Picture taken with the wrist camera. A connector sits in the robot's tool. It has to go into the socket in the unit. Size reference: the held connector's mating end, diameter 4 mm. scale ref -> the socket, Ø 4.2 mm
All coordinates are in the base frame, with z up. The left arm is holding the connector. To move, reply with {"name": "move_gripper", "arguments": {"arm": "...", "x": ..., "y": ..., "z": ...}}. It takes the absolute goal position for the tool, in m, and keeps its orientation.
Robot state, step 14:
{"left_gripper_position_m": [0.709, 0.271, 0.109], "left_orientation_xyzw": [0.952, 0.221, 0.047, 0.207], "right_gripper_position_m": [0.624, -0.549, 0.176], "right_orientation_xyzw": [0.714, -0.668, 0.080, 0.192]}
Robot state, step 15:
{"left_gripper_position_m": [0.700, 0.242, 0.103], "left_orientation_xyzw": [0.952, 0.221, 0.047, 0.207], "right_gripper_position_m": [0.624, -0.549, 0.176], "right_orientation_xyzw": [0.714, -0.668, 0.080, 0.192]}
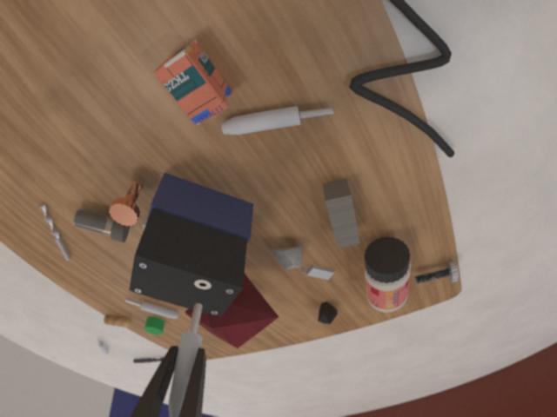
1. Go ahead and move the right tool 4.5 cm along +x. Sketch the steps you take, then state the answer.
Now at [0.624, -0.549, 0.176]
Move by [0.045, 0.000, 0.000]
x: 0.624 + 0.045 = 0.669
y: -0.549 + 0.000 = -0.549
z: 0.176 + 0.000 = 0.176
So: {"name": "move_gripper", "arguments": {"arm": "right", "x": 0.669, "y": -0.549, "z": 0.176}}
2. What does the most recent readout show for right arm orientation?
[0.714, -0.668, 0.080, 0.192]
